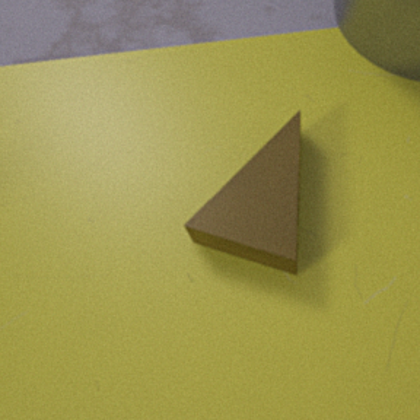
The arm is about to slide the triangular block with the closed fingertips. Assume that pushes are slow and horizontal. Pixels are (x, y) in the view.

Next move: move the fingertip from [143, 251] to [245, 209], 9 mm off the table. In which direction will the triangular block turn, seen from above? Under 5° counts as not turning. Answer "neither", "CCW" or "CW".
neither
